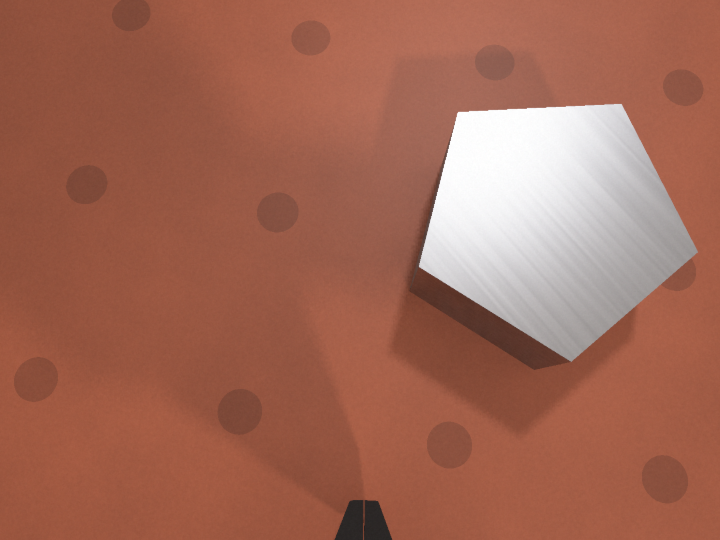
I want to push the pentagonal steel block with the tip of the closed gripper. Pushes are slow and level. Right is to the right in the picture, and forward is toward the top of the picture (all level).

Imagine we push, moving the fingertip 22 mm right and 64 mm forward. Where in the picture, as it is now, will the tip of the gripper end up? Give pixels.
(465, 204)

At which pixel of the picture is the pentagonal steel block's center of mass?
(535, 233)

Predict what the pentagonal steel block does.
It slides, and turns clockwise by about 40° (seen from above).

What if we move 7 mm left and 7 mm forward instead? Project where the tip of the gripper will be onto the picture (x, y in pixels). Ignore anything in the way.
(328, 480)
